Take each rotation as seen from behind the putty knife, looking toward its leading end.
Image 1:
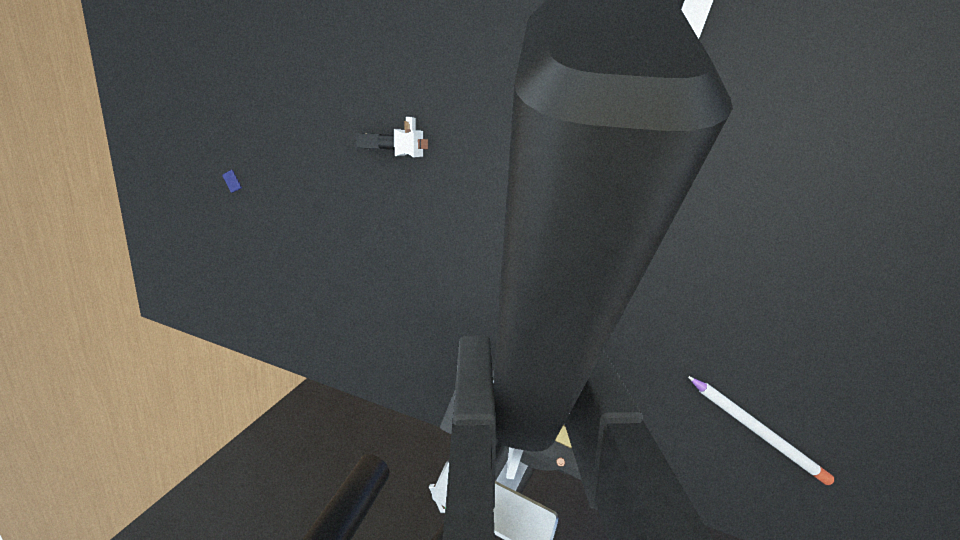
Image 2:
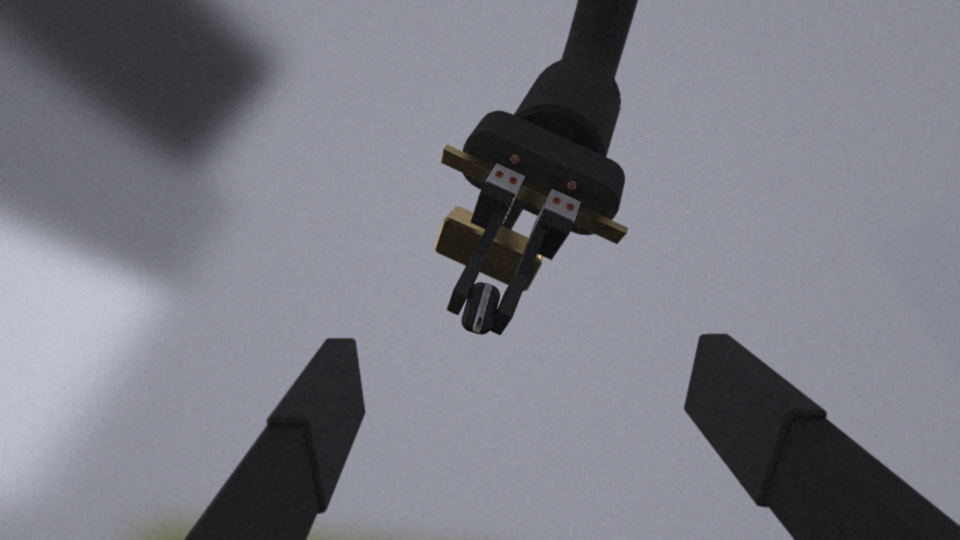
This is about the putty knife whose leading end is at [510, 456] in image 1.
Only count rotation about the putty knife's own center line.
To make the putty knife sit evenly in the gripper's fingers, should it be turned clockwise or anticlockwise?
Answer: Anticlockwise
